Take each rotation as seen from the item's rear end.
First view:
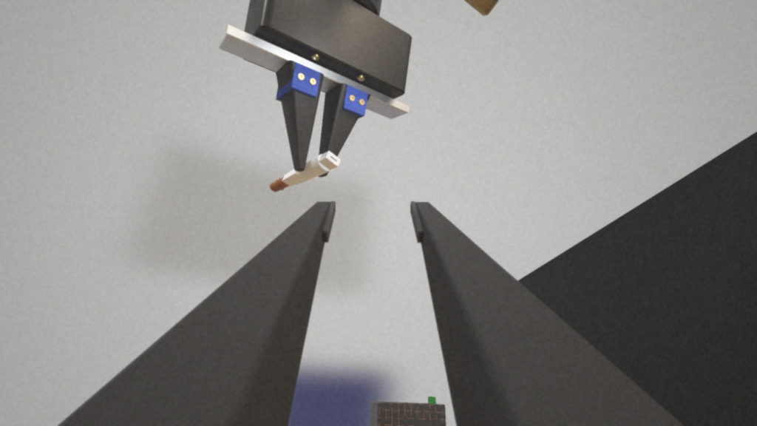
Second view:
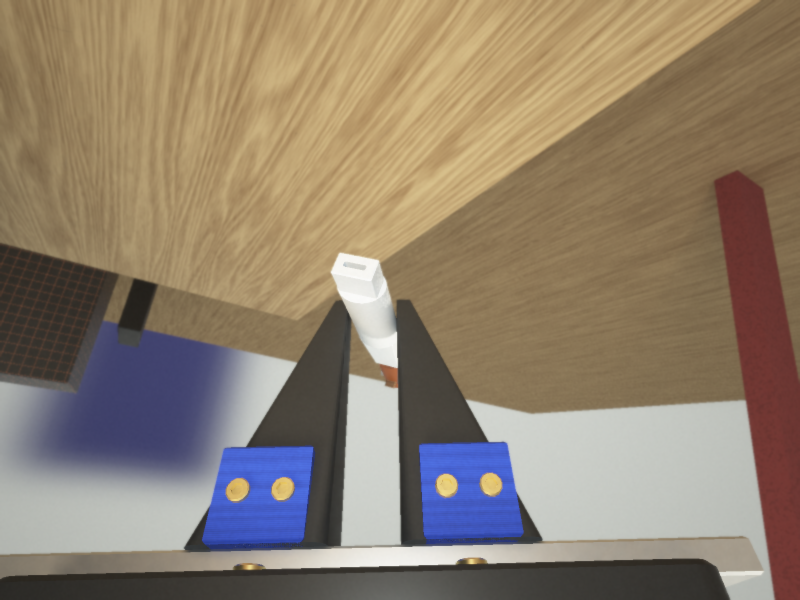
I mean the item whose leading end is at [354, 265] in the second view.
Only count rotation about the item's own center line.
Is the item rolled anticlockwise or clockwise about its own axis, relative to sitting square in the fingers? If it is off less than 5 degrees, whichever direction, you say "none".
anticlockwise
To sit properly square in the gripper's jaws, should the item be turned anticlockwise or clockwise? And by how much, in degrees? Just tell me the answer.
clockwise, 19 degrees
